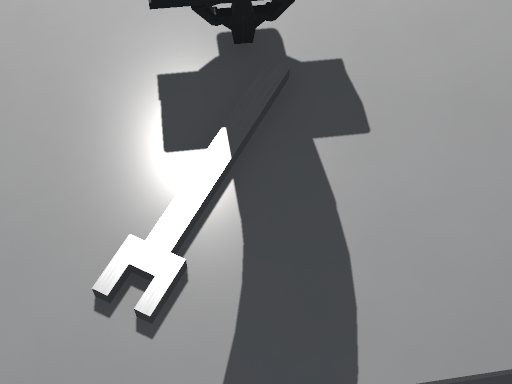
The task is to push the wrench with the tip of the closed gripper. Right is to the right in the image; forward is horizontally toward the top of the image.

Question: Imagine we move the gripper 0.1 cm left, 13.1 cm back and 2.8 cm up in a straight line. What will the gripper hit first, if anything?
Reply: Nothing
